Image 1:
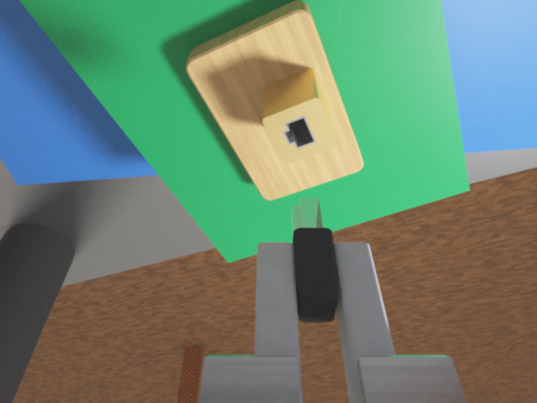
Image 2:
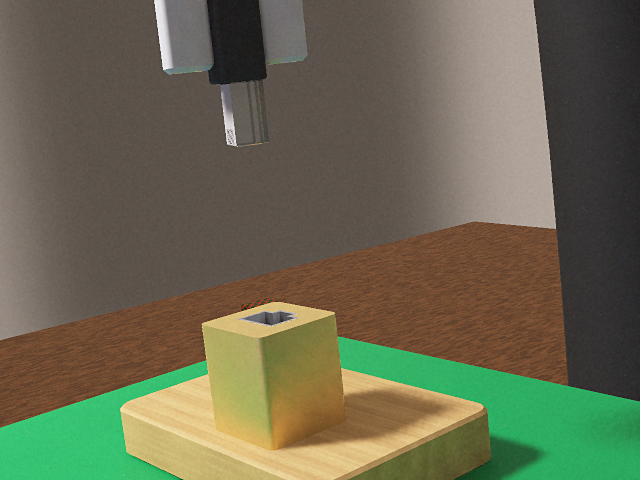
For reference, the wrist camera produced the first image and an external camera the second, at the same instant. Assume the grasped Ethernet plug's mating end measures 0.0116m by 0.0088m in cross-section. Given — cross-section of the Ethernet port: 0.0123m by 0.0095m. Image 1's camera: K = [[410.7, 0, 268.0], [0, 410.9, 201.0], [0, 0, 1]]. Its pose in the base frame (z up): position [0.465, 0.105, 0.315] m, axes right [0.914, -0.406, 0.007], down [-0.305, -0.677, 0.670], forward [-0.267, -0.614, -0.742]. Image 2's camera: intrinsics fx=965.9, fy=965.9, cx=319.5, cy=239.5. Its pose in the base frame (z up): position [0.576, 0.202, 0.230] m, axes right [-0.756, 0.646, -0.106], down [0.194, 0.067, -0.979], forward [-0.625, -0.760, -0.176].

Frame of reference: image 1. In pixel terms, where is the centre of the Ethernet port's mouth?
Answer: [300, 132]
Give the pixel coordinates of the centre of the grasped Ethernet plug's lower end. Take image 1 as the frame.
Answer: [307, 210]
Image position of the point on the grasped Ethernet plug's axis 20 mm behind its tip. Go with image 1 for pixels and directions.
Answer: [312, 255]
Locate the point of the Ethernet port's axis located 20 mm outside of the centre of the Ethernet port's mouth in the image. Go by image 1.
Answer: [304, 161]
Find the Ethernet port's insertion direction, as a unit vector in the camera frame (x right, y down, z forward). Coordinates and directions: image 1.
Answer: [-0.01, -0.67, 0.74]
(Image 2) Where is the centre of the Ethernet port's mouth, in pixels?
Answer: [268, 318]
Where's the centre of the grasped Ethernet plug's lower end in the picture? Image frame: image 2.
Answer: [245, 144]
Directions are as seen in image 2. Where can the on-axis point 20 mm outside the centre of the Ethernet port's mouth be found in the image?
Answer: [258, 239]
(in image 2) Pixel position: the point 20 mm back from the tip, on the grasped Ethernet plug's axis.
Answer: [235, 60]
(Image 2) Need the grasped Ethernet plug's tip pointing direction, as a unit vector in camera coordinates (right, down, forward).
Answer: [0.10, 0.98, 0.17]
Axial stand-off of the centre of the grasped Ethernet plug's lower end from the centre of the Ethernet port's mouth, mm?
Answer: 43 mm
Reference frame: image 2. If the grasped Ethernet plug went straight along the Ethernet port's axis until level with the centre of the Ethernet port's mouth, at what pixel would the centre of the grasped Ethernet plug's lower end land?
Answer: [265, 315]
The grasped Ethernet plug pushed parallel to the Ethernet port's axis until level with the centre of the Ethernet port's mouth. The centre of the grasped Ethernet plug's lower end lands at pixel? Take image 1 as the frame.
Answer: [299, 139]
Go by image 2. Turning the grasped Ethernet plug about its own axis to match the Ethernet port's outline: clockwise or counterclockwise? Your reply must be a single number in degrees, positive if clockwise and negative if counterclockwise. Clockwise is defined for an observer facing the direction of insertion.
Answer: -24
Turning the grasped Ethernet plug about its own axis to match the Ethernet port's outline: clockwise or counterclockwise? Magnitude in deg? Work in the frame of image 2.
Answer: 24° counterclockwise
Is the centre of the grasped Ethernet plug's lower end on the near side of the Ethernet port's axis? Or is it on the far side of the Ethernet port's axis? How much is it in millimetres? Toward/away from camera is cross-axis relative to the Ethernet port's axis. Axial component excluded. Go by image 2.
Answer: 3 mm to the far side
